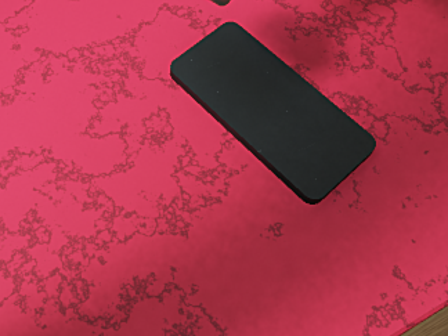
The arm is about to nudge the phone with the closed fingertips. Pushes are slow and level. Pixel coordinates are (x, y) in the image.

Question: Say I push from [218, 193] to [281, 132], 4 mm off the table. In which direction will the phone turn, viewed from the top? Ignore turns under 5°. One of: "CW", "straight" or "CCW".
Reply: CCW
